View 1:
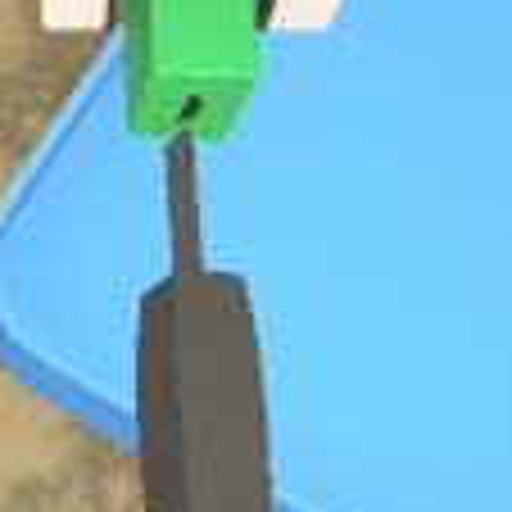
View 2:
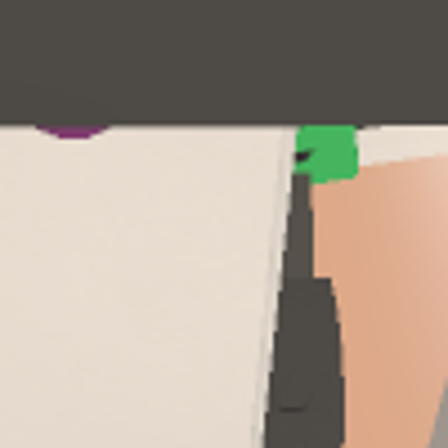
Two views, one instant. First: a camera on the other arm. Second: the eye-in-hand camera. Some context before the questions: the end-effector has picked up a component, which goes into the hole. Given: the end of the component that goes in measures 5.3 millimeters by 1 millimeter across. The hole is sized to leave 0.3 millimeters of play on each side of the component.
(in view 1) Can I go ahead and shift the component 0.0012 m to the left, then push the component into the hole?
No. That move goes the wrong way. Swing the component's rear end 3 degrees toward the viewer, pivoting on its tip. Roll it 11 degrees anticlockwise, as seen from its rear end. Shift the component 0.0012 m to the right. Then guide it straight in.
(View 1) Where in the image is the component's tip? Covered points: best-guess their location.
(179, 137)
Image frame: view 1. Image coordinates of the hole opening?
(191, 108)
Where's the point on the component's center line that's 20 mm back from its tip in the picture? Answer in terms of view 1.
(195, 348)
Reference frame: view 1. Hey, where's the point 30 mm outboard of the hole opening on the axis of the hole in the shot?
(207, 425)
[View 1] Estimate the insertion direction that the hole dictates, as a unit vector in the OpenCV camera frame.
[-0.02, -0.93, 0.36]
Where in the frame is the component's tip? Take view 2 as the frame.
(285, 174)
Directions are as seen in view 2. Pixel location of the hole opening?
(285, 159)
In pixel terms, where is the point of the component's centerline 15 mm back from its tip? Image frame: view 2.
(287, 304)
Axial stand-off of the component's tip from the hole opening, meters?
0.0029 m
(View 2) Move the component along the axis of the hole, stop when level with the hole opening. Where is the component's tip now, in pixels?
(283, 151)
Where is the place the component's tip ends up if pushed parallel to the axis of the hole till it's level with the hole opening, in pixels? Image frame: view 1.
(178, 108)
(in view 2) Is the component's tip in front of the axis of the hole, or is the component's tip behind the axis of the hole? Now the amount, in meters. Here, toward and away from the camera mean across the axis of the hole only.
0.0012 m in front
